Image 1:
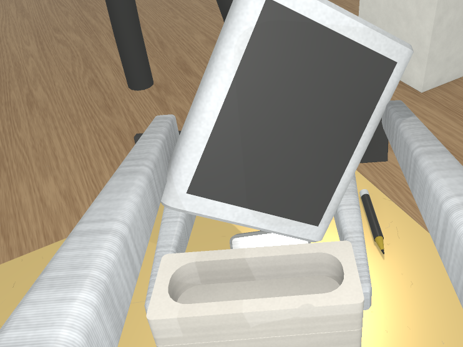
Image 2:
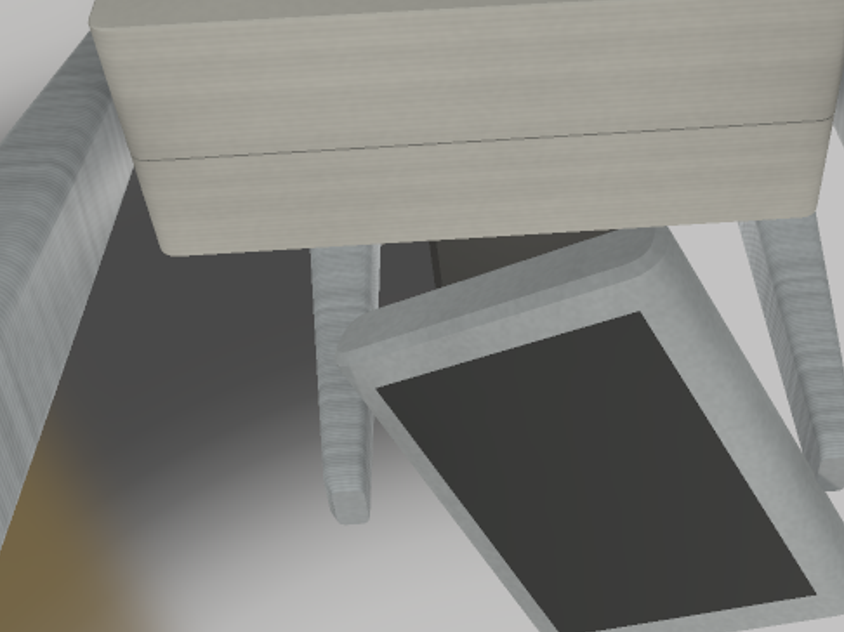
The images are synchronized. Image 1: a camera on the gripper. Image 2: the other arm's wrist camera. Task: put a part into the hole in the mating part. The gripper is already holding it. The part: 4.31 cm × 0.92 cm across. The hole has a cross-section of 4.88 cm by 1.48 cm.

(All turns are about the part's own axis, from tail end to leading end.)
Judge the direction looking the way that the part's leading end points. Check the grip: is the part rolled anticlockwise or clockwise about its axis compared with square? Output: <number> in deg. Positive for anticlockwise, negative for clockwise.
19
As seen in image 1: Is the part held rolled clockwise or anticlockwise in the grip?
anticlockwise
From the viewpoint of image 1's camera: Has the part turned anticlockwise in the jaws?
yes
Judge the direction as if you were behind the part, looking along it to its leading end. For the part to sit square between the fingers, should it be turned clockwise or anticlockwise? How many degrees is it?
19° clockwise
